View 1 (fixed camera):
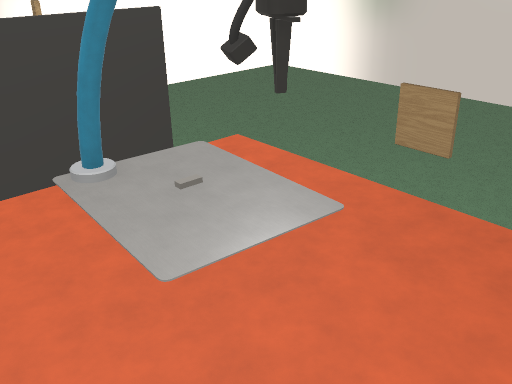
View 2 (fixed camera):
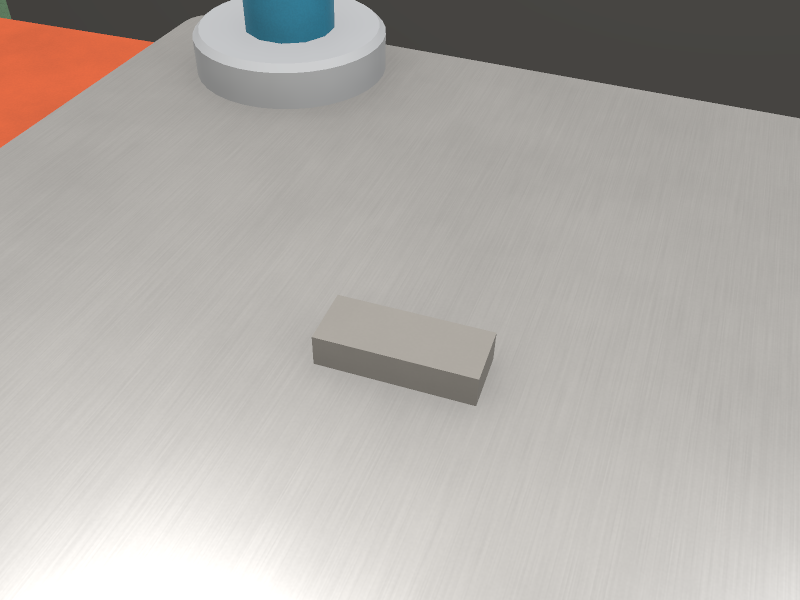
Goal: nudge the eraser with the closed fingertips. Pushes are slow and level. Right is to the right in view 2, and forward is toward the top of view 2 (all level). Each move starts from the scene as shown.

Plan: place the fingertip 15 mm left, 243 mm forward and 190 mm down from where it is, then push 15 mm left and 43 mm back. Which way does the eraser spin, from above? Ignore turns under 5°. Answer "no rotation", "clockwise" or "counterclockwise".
counterclockwise

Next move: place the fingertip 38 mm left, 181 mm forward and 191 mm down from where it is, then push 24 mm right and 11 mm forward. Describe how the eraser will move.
It slides, and turns clockwise by about 20° (seen from above).

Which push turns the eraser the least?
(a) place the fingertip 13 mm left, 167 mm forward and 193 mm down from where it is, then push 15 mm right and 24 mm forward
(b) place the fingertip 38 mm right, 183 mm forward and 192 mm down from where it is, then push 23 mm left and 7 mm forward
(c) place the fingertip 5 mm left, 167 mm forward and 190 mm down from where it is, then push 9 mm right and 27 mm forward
(b)

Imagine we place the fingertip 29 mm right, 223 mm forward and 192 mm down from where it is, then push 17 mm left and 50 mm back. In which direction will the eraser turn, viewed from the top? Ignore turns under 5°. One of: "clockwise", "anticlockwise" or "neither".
clockwise

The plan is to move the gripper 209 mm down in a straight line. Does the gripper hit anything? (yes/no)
yes

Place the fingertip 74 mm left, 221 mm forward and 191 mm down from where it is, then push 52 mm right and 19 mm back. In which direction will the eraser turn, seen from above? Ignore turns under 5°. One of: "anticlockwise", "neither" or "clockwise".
neither

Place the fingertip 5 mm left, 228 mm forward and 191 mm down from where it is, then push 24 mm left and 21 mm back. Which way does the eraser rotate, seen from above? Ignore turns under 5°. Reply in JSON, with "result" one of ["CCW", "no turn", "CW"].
{"result": "CCW"}

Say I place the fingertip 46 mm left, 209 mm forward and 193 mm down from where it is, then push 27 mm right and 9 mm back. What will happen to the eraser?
It slides along with almost no turn.

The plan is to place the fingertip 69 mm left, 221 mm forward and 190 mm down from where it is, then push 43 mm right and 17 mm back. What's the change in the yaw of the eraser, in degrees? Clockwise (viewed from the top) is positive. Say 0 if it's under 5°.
0

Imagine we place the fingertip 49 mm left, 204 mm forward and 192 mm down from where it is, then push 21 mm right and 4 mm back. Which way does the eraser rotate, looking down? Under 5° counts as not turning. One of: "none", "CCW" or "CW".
none

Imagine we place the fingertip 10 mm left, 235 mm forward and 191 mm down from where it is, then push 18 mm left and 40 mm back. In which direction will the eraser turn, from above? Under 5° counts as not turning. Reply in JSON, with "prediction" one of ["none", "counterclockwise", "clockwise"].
{"prediction": "counterclockwise"}

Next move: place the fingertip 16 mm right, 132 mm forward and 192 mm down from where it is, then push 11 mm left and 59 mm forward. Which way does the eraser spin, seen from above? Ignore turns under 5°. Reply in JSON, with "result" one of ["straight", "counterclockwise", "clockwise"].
{"result": "counterclockwise"}

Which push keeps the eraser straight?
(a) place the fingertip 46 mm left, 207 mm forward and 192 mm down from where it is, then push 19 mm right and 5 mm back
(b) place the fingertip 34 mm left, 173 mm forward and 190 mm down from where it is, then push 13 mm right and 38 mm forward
(a)
